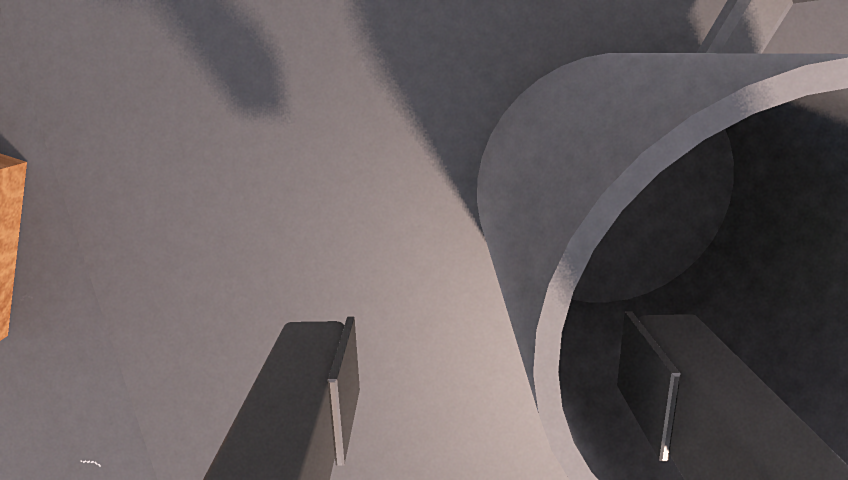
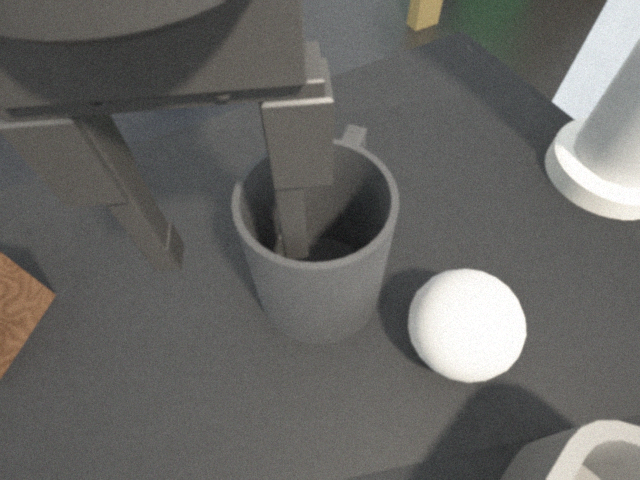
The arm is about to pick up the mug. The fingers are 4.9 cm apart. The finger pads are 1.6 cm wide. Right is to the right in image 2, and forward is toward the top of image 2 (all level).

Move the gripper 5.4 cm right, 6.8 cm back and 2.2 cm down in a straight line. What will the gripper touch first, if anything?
The mug
